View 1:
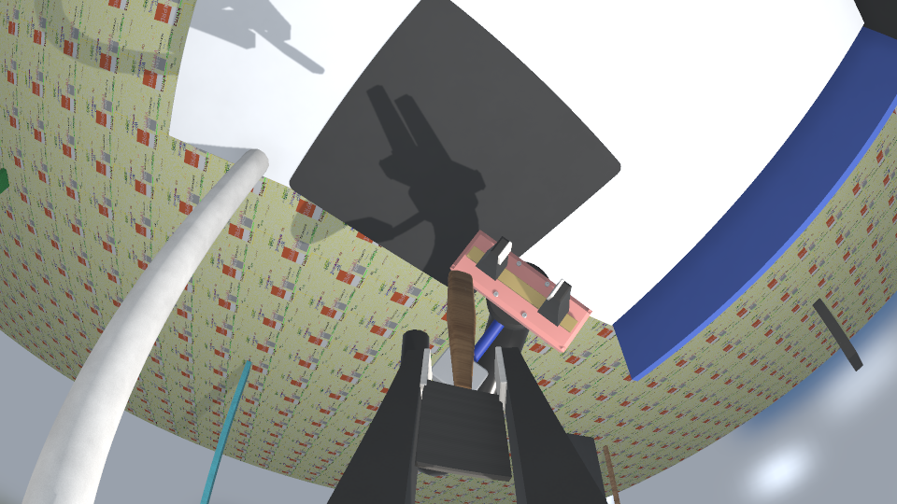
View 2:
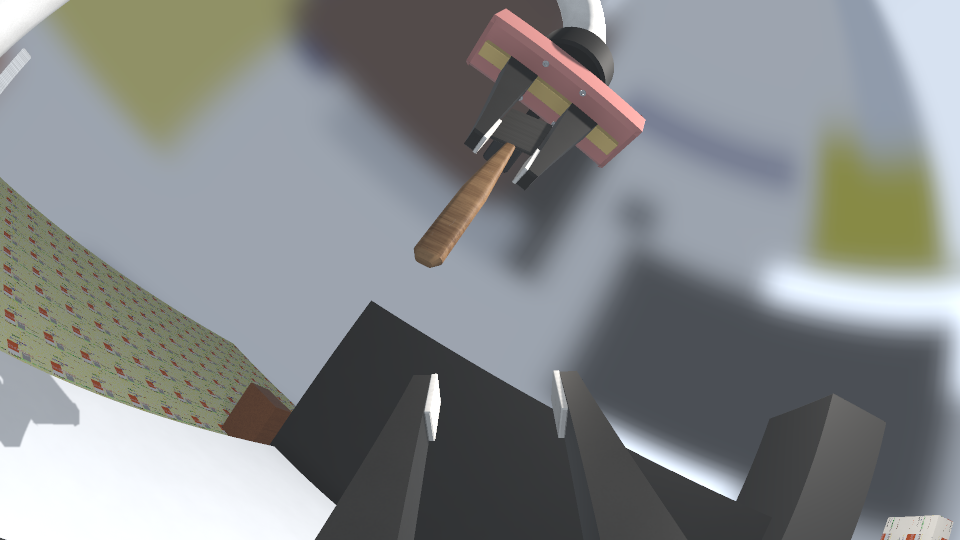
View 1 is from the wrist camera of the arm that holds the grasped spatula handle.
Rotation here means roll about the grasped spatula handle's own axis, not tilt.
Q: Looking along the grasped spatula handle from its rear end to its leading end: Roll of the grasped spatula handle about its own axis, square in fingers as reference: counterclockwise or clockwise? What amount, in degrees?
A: Clockwise, 18°
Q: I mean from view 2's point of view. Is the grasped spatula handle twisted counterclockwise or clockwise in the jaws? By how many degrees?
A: Counterclockwise, 18°
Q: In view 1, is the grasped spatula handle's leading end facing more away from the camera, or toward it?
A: Away
